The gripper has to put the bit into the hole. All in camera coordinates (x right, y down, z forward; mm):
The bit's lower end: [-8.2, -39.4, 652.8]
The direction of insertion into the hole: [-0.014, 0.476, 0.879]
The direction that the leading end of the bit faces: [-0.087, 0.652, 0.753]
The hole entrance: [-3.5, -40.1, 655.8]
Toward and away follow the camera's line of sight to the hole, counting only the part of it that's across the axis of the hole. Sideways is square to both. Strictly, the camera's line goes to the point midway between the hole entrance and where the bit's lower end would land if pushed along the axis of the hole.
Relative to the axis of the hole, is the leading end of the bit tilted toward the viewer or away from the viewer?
toward
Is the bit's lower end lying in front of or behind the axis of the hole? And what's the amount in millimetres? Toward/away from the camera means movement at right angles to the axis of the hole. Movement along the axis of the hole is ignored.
2 mm in front
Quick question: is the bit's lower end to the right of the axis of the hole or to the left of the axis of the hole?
left
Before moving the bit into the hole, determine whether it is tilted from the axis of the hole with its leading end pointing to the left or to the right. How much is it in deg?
4° left
